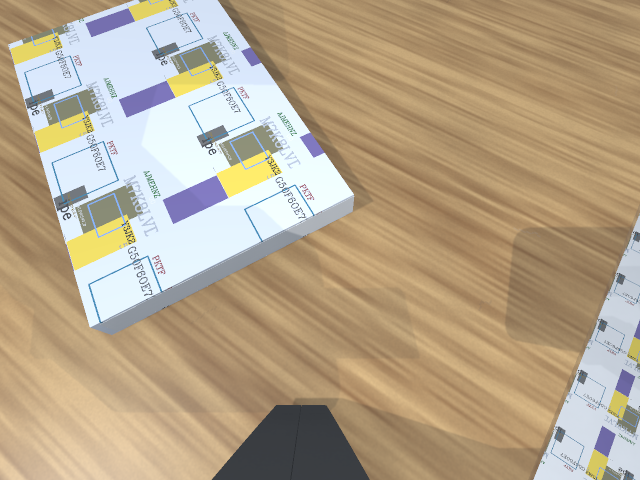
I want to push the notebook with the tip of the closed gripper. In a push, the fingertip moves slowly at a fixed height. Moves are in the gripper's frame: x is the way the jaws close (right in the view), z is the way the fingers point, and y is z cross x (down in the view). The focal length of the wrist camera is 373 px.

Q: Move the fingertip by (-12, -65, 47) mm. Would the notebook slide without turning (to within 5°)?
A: No

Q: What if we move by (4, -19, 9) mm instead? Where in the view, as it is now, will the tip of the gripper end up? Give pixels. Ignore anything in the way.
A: (316, 331)

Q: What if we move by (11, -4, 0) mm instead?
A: (342, 397)
